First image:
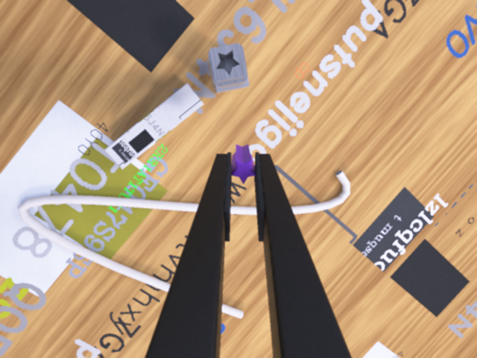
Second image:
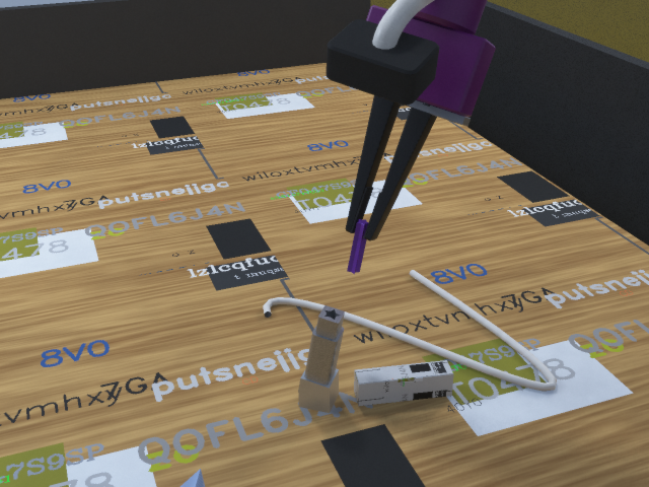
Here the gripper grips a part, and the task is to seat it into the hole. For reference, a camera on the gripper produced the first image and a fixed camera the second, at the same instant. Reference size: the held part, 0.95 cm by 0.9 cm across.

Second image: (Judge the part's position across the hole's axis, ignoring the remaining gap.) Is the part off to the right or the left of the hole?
It's off to the right.
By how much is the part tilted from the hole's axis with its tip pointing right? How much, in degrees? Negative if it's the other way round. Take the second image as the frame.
0.0
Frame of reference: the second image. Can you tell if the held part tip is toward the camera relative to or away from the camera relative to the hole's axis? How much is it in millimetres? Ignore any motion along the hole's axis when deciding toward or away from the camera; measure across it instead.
Away, 42.0 mm
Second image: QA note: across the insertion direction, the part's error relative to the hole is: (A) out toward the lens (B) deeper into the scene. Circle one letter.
B
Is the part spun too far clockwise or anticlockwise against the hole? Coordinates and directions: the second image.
clockwise
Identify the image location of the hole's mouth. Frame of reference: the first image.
(227, 62)
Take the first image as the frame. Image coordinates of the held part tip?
(242, 152)
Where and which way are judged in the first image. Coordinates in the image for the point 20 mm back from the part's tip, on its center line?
(242, 160)
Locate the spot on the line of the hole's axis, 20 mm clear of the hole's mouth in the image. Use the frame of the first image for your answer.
(225, 57)
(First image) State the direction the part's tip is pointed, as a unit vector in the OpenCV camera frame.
[0.00, -0.25, 0.97]
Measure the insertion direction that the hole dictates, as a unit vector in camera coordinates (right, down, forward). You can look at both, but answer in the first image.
[0.00, -0.25, 0.97]
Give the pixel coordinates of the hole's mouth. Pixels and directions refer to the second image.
(331, 314)
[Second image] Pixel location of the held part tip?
(352, 270)
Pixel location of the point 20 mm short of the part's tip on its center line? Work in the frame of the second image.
(357, 247)
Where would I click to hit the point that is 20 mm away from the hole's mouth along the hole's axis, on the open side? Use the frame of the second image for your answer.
(336, 290)
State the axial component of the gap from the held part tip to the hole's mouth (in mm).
11.0 mm
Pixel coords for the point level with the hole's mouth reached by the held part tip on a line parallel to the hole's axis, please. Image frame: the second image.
(350, 283)
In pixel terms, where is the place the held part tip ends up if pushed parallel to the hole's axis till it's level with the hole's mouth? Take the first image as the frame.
(241, 148)
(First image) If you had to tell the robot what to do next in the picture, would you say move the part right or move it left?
I'd say move it left.
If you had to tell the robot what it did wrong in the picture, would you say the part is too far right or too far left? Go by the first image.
I'd say it's too far right.
